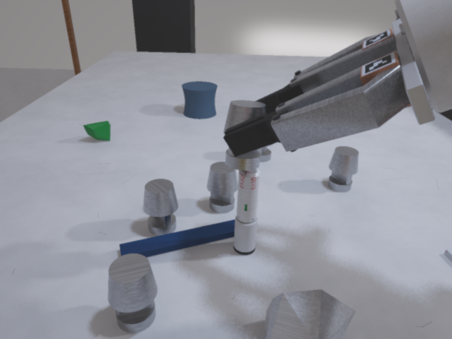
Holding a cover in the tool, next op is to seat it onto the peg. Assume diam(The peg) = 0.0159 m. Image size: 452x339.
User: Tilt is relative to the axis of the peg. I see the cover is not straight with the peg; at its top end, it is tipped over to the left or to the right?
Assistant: It is tipped to the right.
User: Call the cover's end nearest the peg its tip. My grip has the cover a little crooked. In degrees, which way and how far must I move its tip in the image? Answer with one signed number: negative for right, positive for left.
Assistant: -2°
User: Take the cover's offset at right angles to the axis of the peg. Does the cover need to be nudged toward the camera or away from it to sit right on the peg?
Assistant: Away from it
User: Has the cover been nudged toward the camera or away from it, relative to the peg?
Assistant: Toward it
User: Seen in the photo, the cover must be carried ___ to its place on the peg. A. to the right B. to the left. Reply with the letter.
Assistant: A
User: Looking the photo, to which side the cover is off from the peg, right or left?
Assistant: Left
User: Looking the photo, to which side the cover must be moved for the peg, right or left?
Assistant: Right
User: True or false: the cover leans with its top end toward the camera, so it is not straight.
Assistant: False
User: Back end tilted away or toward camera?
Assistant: away
